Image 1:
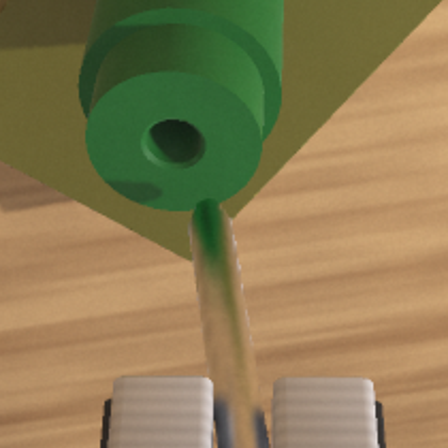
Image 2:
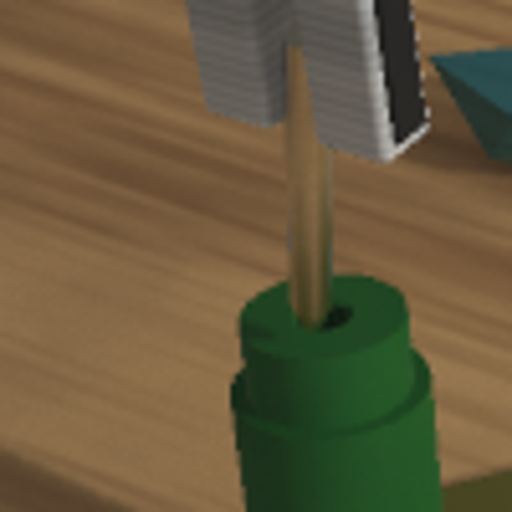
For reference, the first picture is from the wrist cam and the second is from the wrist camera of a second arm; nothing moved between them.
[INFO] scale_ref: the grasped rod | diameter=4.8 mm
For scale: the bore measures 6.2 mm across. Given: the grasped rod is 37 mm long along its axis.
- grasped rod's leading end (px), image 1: (207,207)
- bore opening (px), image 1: (173,144)
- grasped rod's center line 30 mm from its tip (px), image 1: (241,432)
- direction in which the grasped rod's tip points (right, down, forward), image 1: [-0.11, -0.69, 0.71]
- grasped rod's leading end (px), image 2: (312,321)
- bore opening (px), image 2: (322,314)
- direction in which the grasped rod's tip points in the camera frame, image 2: [-0.01, 0.78, 0.62]
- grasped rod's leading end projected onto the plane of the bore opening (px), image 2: (315,347)
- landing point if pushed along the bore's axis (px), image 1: (209,188)

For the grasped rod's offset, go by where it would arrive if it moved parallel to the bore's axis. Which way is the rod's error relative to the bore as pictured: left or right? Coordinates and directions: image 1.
Right

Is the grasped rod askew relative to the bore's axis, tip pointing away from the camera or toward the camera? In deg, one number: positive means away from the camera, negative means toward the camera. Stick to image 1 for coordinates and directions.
-3

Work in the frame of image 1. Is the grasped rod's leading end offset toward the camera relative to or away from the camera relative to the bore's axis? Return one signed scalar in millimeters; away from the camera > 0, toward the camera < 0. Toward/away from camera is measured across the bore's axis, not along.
5.7

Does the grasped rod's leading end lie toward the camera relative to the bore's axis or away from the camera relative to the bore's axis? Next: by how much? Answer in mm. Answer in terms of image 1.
away, 5.7 mm

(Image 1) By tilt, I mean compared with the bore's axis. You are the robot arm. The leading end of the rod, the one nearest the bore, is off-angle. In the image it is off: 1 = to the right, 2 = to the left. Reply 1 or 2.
2
